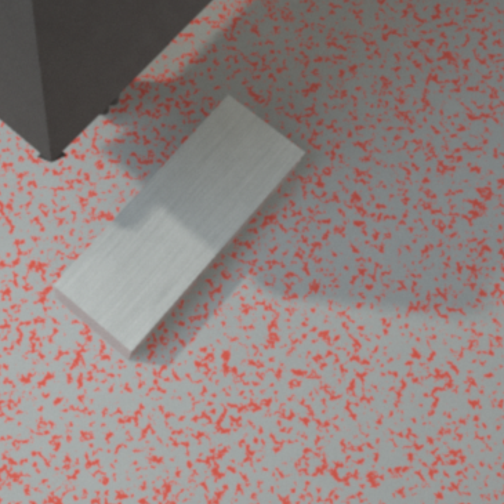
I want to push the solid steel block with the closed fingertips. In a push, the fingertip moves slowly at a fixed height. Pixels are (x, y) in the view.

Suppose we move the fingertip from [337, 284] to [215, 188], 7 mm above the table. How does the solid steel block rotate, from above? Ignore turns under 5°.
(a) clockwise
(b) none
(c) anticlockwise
c
